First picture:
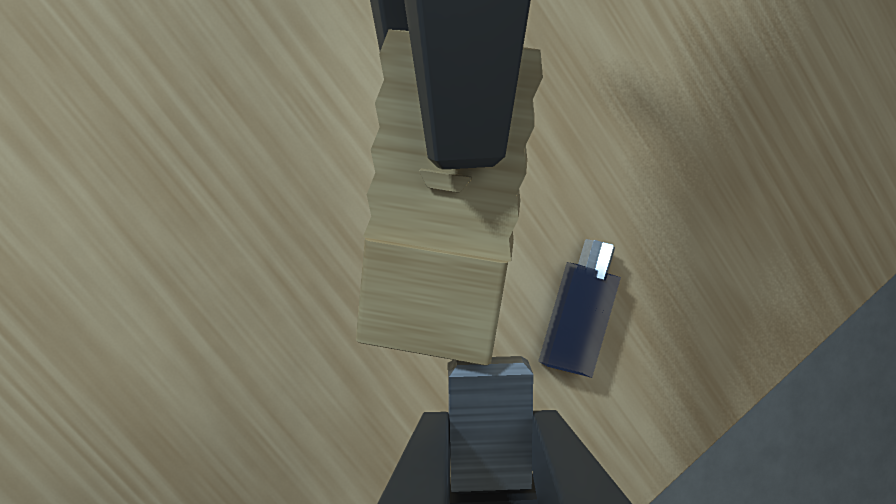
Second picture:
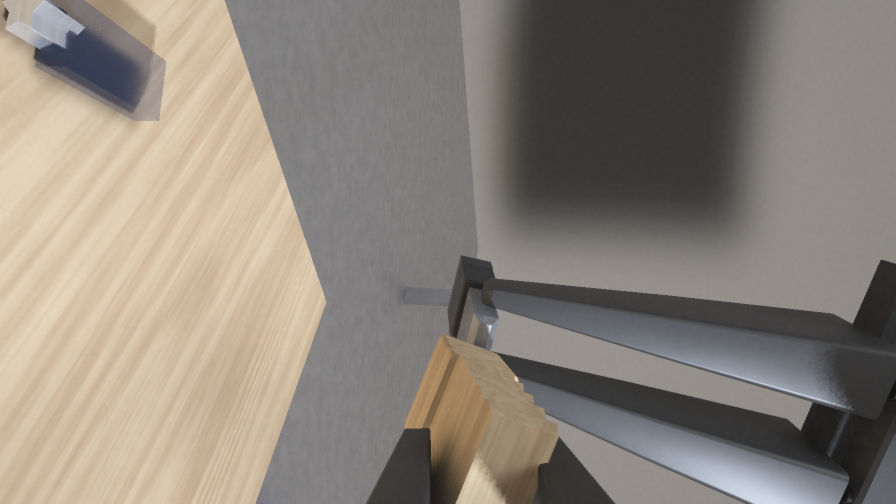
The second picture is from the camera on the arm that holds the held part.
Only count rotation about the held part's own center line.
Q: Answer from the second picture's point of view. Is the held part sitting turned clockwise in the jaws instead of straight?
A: yes

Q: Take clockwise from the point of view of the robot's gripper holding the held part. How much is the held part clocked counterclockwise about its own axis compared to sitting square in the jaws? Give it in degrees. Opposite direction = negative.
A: -23

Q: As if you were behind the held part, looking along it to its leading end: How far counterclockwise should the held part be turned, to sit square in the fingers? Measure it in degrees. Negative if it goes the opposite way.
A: +23

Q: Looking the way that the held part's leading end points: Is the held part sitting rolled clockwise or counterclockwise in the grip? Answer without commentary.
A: clockwise
